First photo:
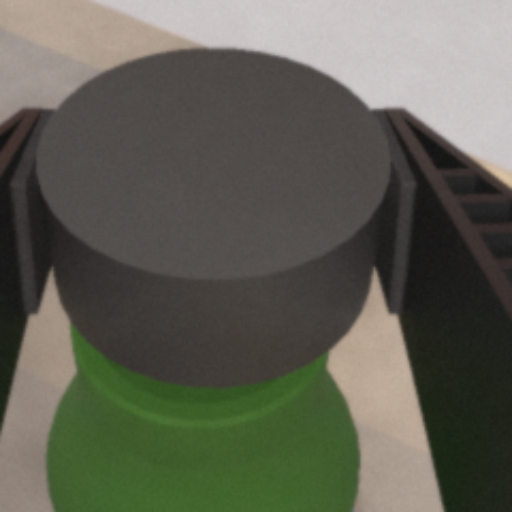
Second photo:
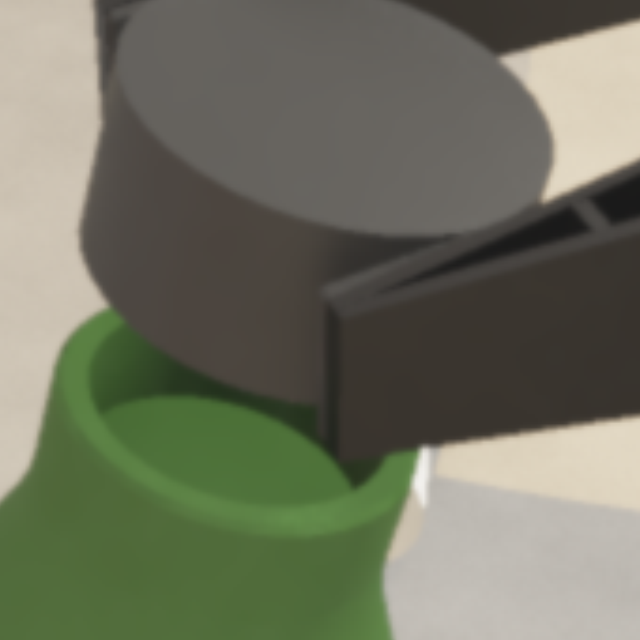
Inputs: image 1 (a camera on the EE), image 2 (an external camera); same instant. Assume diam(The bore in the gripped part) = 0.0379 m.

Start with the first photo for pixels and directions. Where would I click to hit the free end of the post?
[201, 314]
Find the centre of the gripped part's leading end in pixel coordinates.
[213, 259]
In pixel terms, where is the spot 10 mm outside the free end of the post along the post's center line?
[200, 267]
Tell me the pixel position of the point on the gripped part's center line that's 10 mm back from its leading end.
[213, 202]
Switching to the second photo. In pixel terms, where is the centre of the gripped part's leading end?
[288, 271]
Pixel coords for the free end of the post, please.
[240, 403]
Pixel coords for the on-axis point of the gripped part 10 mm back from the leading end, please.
[314, 182]
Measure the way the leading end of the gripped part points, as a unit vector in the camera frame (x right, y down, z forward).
[-0.22, 0.66, 0.72]
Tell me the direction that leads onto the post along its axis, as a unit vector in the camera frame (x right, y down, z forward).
[-0.22, 0.66, 0.72]
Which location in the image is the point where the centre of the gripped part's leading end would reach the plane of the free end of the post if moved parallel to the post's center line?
[253, 389]
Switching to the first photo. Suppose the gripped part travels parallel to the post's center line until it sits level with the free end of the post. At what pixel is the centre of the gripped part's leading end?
[213, 327]
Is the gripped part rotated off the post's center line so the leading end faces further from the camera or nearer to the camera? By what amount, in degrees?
0°
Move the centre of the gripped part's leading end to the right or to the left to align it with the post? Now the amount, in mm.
1.7 mm left
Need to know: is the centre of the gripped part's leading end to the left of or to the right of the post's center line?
Right
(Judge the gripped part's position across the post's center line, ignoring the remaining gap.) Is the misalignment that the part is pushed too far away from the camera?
No
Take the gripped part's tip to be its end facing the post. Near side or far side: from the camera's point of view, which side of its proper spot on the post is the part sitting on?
Near side
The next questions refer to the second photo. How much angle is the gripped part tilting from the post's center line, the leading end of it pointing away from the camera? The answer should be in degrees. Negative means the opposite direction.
0
